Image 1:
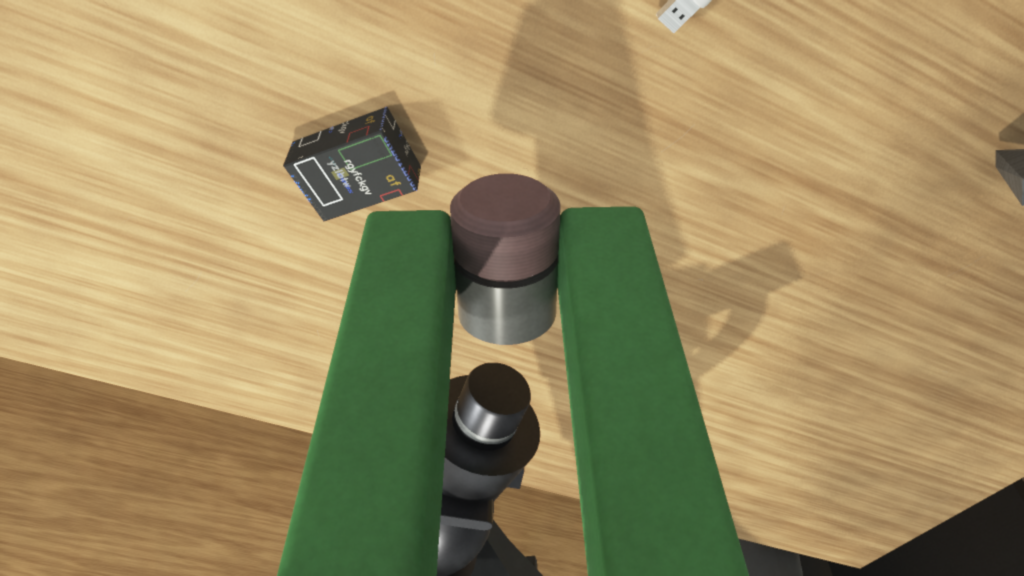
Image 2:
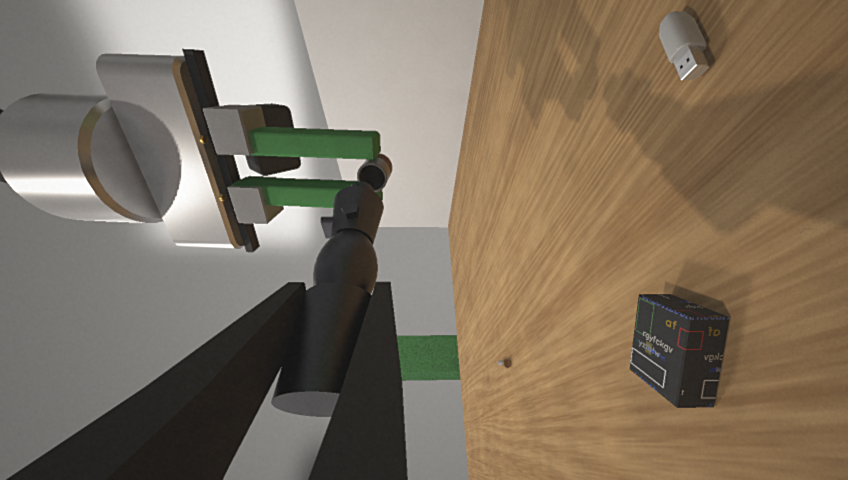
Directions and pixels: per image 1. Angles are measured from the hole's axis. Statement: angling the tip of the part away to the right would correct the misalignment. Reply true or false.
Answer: false
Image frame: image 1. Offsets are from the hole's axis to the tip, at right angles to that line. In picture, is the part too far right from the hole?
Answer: No
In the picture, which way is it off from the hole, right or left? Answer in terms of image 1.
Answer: left
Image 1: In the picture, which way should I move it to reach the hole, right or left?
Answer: right
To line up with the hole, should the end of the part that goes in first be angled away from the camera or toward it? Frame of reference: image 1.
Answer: away
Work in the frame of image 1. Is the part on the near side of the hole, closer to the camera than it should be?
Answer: Yes
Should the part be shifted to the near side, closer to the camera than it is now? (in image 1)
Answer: No
